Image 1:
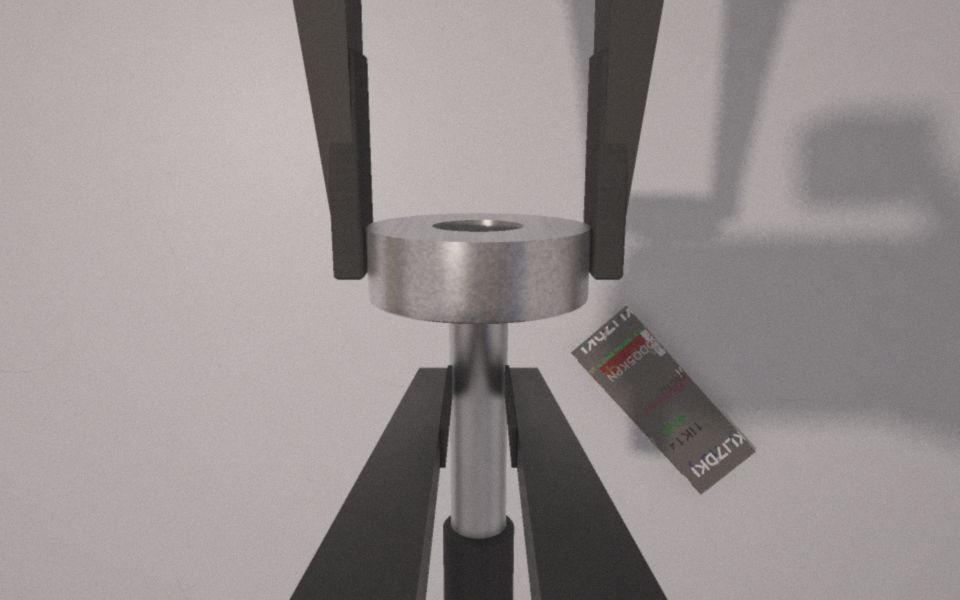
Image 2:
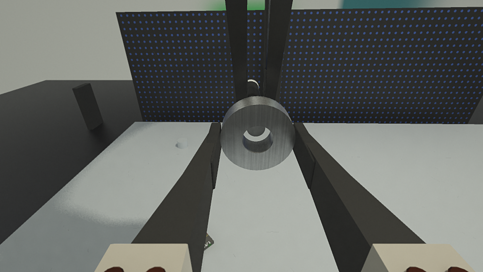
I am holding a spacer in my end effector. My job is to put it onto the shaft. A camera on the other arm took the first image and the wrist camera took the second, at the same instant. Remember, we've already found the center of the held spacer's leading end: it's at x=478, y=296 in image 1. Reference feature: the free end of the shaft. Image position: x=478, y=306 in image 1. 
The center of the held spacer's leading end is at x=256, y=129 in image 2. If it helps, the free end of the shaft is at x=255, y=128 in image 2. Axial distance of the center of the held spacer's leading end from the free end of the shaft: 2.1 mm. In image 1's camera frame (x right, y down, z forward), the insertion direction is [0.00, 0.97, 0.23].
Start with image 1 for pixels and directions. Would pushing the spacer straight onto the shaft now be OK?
Yes. It's lined up and straight, so guide it straight on.
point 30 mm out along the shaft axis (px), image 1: x=478, y=138
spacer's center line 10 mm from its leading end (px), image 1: x=478, y=241
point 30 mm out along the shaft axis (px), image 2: x=259, y=157
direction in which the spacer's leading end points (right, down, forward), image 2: [0.00, -0.48, 0.88]
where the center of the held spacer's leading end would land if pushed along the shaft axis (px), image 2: x=256, y=127
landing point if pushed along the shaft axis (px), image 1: x=478, y=307
